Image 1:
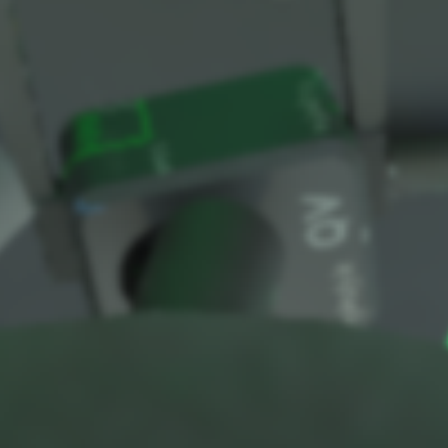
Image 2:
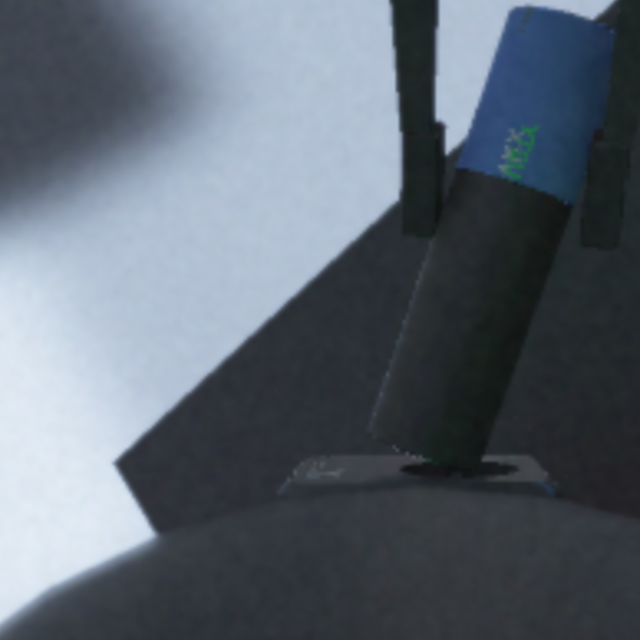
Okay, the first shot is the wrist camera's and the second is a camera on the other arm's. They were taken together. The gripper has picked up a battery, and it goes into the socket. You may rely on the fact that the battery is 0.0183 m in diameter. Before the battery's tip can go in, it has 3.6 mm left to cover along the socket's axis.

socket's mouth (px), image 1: (183, 272)
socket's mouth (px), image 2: (459, 468)
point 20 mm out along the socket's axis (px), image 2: (459, 343)
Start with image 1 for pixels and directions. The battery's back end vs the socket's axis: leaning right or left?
left
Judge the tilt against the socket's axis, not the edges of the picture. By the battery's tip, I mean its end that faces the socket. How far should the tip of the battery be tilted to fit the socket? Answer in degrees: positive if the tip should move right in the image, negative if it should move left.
-19°
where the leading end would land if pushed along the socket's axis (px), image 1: (217, 237)
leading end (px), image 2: (422, 450)
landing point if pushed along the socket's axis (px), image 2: (422, 473)
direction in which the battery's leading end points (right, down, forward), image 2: [-0.31, 0.93, 0.19]
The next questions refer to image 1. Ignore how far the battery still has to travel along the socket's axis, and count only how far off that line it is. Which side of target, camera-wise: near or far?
Near.
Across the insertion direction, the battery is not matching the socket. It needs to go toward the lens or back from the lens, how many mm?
Back from the lens, 4.6 mm.
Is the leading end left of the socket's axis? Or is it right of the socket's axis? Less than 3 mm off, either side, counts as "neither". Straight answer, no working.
right
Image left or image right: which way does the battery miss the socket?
Image right
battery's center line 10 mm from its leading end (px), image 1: (208, 291)
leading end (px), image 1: (221, 251)
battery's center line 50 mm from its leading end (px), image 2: (534, 132)
